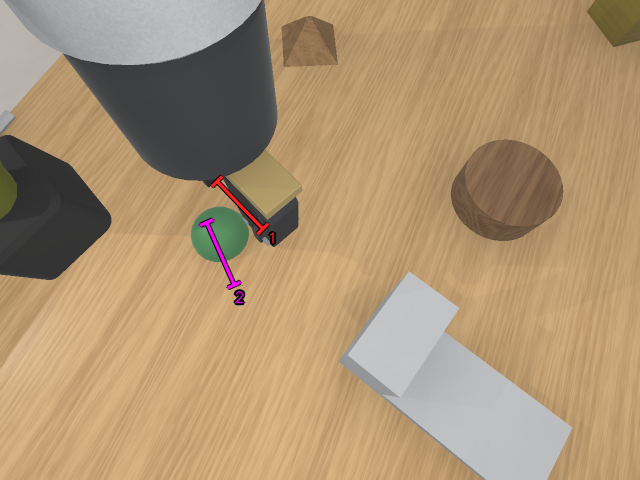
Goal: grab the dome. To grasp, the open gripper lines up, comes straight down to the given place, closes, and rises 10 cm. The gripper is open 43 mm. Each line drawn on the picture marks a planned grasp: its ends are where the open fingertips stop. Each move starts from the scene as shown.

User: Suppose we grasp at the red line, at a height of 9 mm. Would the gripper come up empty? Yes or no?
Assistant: Yes

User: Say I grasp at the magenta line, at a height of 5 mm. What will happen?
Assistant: A finger hits the dome on the way in.

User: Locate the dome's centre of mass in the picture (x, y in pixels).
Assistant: [218, 231]
